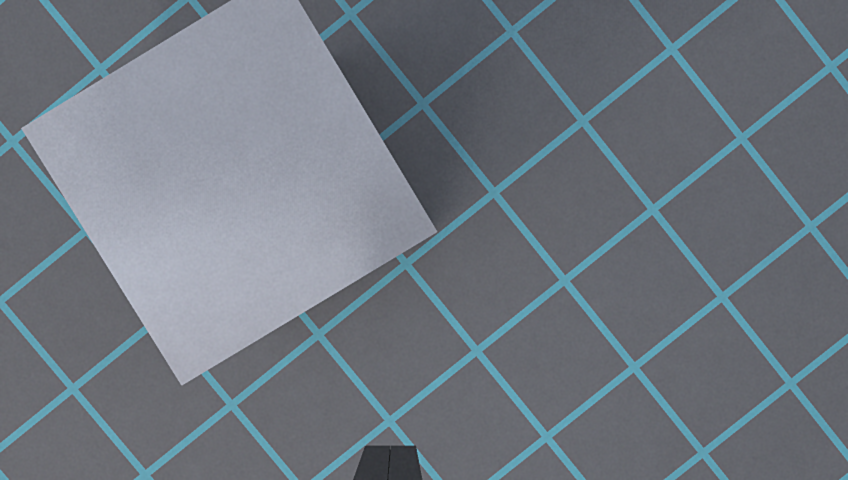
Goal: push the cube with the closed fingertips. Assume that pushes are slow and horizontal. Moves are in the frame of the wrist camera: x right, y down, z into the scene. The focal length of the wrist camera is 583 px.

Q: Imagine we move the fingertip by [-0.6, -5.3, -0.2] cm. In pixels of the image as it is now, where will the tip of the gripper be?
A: [361, 203]

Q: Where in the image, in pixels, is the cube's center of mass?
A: [269, 188]

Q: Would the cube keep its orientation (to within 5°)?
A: No.

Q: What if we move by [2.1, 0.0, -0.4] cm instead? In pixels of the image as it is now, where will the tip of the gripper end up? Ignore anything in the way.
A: [497, 472]

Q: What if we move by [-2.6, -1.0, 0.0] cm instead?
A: [265, 414]
